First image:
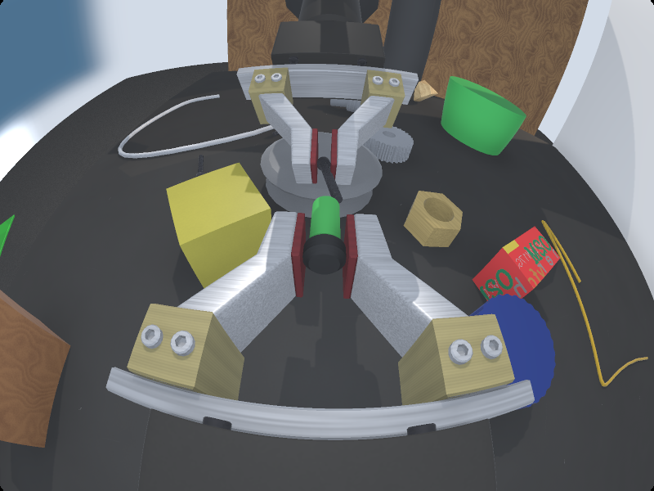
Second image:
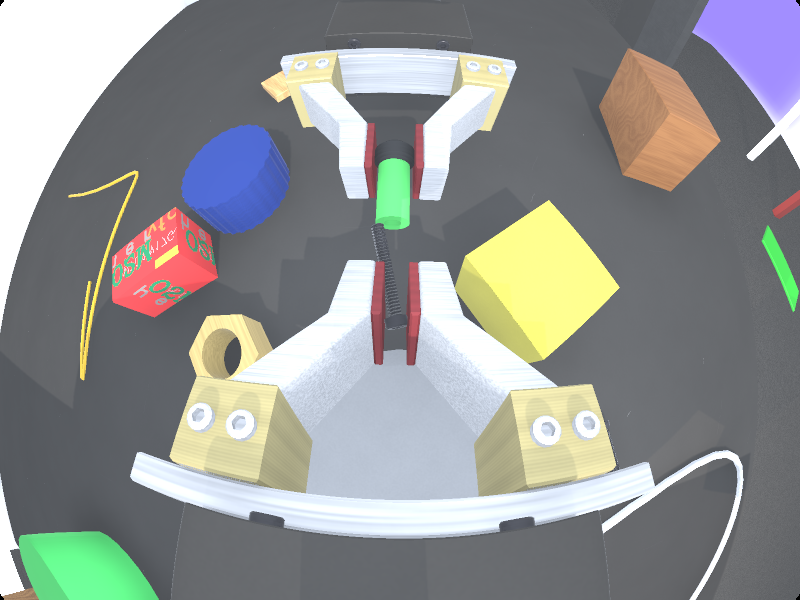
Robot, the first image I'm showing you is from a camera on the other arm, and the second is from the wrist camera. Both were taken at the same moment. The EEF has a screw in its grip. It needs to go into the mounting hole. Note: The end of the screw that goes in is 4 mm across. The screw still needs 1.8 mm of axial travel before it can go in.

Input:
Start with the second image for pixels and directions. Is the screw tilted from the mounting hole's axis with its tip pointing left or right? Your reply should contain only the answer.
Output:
left
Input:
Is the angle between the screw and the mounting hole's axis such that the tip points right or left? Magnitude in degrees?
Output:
12.5 degrees left
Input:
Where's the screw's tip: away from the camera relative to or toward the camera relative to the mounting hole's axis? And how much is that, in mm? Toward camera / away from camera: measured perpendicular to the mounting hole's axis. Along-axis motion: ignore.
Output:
1.8 mm toward
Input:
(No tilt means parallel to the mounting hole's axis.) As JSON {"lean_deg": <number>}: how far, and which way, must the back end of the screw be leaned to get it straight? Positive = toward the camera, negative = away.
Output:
{"lean_deg": -2.9}
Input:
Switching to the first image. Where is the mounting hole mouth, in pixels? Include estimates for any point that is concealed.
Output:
(326, 207)
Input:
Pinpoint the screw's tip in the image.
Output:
(337, 200)
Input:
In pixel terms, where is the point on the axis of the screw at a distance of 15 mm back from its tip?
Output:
(329, 178)
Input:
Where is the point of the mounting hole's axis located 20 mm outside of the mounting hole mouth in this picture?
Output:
(326, 179)
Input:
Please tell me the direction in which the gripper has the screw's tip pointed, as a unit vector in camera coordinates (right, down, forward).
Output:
[0.20, 0.73, -0.66]
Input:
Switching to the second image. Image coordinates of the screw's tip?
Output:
(377, 225)
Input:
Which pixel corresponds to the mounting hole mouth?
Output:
(392, 223)
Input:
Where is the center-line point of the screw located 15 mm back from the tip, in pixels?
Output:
(387, 274)
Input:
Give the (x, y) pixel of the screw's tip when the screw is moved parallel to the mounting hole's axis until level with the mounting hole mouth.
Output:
(377, 220)
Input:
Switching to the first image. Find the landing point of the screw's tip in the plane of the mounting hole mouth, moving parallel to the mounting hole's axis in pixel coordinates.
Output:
(337, 203)
